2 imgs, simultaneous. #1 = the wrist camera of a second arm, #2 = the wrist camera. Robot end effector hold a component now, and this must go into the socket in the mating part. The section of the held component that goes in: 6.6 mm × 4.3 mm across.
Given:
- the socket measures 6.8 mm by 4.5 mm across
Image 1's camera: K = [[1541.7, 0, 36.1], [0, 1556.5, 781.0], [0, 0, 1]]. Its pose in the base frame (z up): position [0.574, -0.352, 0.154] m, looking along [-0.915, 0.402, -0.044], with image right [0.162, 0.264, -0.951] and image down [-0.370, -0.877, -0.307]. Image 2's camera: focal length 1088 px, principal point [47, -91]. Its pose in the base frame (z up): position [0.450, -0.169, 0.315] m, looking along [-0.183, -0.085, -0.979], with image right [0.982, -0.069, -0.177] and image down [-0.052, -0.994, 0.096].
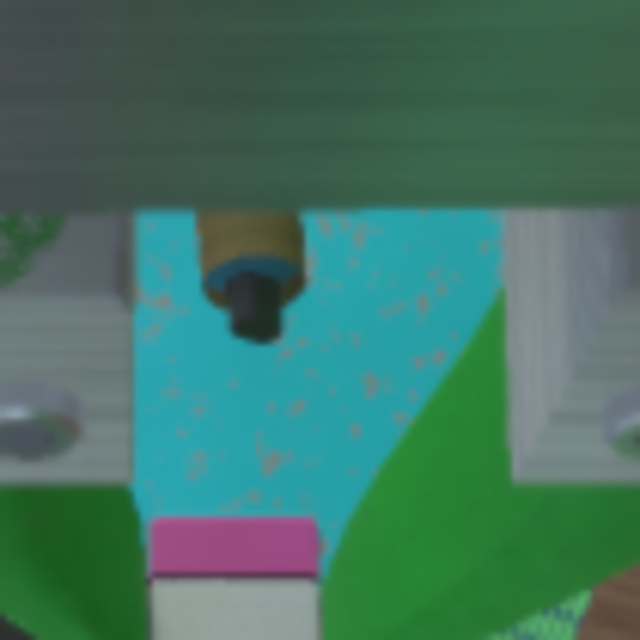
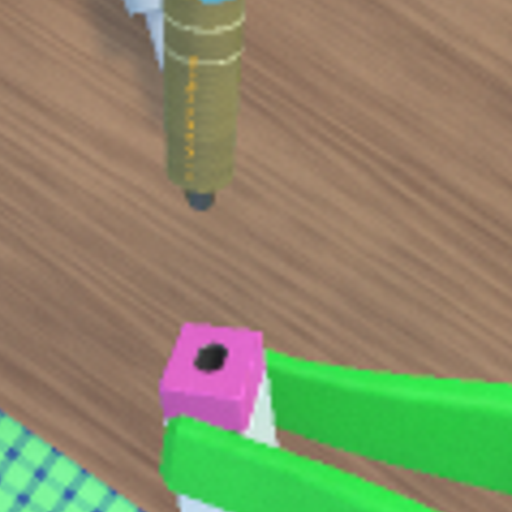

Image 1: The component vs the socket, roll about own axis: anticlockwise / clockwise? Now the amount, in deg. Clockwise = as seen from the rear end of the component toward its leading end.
Anticlockwise, 32°

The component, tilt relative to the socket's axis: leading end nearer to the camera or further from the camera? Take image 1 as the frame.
Further

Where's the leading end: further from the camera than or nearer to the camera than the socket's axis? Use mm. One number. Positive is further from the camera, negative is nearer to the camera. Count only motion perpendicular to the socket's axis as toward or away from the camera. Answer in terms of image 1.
-0.7

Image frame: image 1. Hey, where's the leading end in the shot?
[257, 331]

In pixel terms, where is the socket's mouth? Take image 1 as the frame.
[229, 557]

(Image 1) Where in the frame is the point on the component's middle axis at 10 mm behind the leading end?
[251, 253]

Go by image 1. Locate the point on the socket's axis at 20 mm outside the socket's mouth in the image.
[227, 403]

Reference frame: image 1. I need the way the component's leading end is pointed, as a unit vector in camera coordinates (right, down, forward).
[0.02, 0.96, -0.29]

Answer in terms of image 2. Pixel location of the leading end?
[198, 198]

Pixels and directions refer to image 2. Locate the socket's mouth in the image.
[210, 357]

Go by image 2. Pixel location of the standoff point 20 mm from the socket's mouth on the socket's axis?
[195, 257]

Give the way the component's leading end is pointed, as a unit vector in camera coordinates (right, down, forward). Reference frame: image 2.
[0.03, 0.92, 0.39]

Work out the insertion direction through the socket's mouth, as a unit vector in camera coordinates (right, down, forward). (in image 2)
[0.17, 0.95, 0.28]

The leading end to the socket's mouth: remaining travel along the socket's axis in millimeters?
29.2 mm

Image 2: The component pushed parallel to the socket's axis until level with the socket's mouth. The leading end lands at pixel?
[220, 345]

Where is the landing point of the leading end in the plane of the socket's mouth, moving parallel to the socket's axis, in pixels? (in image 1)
[262, 552]

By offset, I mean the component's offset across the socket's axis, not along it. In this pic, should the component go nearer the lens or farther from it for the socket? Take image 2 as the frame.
Nearer

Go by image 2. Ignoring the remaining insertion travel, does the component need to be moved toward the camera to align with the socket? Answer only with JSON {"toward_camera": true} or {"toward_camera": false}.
{"toward_camera": true}
